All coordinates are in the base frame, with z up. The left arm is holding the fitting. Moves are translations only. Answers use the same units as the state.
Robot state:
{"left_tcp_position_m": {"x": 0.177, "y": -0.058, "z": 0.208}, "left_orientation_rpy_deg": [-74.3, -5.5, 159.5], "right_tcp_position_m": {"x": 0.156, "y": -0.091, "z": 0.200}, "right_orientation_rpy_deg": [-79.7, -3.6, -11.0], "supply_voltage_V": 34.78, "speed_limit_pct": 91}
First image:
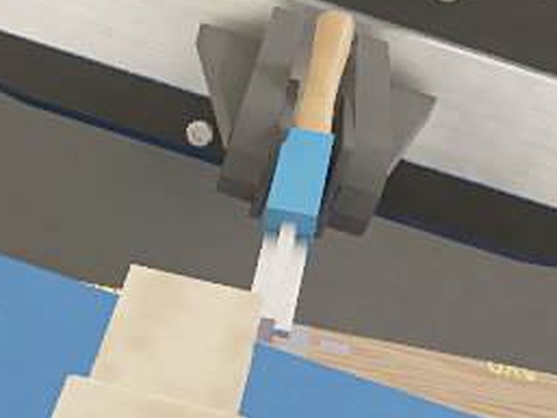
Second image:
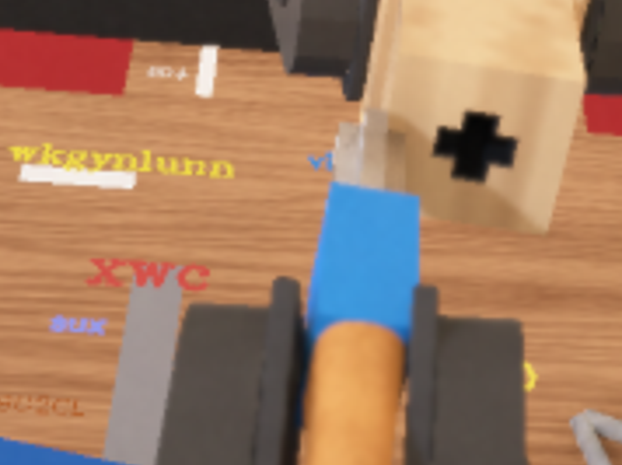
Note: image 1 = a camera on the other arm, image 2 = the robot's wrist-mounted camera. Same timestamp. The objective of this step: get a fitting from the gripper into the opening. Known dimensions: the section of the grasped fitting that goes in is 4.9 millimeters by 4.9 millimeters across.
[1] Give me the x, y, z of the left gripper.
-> {"x": 0.177, "y": -0.058, "z": 0.208}
